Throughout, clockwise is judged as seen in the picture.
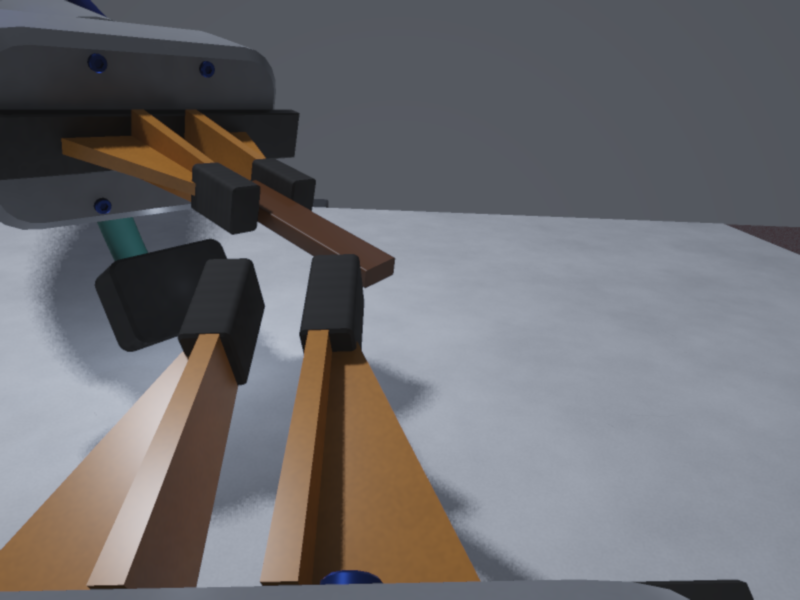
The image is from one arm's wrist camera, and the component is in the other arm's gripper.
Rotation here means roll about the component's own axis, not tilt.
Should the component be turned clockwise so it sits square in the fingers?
Yes

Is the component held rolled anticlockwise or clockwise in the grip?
Anticlockwise
